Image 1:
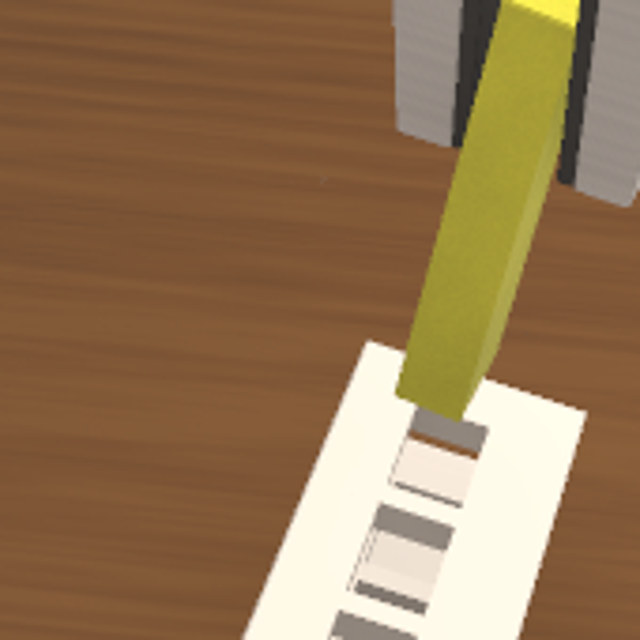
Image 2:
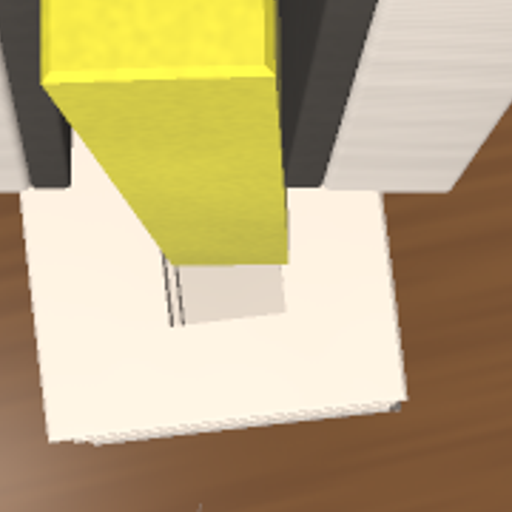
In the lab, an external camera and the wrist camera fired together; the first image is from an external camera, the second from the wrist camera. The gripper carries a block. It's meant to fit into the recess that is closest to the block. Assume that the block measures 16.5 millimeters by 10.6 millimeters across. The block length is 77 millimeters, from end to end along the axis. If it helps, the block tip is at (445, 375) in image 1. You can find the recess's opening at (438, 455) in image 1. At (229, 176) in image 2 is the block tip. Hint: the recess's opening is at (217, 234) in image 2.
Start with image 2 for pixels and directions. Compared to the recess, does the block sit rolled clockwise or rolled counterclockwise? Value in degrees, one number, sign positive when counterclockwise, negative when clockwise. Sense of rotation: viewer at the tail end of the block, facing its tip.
-6
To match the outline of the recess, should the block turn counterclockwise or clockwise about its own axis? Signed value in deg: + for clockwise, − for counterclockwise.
-6
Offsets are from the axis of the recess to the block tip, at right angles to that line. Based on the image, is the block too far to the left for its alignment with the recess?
No
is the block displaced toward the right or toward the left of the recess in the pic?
toward the right
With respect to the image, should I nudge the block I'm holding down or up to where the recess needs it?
down
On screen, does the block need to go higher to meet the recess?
No
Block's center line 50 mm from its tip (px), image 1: (517, 131)
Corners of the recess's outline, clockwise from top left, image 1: (417, 403), (489, 427), (461, 508), (386, 484)
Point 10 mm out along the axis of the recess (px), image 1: (451, 413)
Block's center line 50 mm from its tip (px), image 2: (193, 44)
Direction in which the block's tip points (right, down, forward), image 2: [0.08, -0.06, 0.99]
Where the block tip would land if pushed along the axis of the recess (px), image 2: (237, 208)
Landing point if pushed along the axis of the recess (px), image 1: (420, 461)
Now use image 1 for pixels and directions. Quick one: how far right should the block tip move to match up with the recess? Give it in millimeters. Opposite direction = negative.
2.5
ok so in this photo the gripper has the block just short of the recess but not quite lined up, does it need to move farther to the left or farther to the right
farther to the right
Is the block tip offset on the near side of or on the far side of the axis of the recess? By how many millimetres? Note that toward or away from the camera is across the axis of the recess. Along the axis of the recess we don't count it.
Near side, 2.3 mm
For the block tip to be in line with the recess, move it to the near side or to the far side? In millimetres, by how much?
Far side, 2.3 mm
